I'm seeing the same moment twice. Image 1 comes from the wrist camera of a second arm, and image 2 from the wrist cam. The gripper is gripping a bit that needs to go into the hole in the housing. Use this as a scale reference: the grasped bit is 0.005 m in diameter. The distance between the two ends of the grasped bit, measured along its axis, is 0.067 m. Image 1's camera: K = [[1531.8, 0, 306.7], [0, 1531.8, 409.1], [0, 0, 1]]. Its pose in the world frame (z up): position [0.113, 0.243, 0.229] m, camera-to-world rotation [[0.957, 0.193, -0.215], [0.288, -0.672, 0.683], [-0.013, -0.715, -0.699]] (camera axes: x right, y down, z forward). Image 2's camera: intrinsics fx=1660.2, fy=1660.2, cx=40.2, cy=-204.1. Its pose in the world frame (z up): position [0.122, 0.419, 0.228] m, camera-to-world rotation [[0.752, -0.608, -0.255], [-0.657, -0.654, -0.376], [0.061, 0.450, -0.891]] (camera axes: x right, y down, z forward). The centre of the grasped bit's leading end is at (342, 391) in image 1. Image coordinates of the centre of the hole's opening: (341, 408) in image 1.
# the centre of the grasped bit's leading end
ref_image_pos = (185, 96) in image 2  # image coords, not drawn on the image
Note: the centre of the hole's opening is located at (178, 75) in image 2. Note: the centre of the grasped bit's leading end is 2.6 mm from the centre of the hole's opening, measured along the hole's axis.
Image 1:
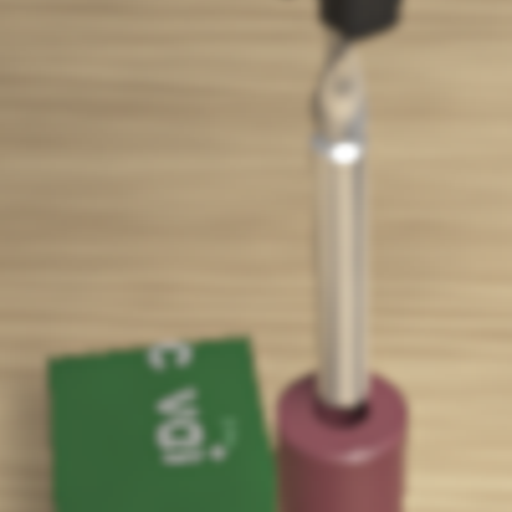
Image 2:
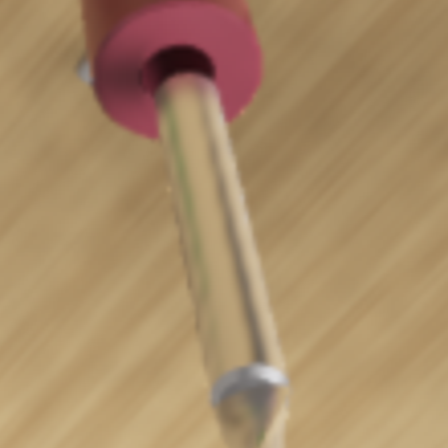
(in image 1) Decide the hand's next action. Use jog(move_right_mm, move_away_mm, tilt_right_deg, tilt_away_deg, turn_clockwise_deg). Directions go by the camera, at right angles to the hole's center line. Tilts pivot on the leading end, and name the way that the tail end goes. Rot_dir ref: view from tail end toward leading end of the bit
jog(0.0, 0.2, 1, 0, 0)
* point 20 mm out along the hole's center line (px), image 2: (217, 252)
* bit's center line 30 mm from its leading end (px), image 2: (251, 401)
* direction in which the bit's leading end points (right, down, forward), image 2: [-0.06, -0.46, 0.89]
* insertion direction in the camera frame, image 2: [-0.06, -0.45, 0.89]
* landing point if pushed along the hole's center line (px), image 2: (180, 75)
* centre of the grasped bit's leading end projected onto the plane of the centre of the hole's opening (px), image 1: (342, 410)
